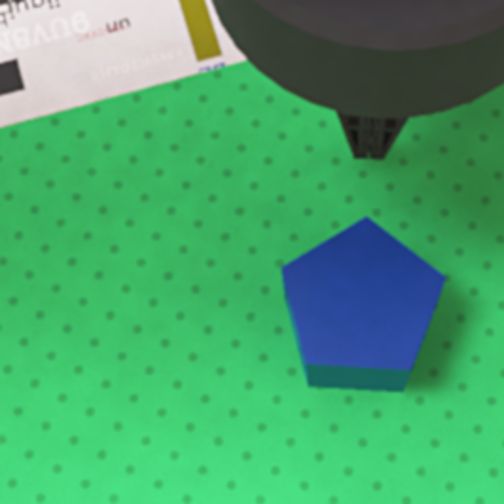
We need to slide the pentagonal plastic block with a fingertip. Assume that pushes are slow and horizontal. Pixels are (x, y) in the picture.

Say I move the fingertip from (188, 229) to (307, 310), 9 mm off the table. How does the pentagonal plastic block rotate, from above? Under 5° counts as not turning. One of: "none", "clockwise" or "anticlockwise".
anticlockwise
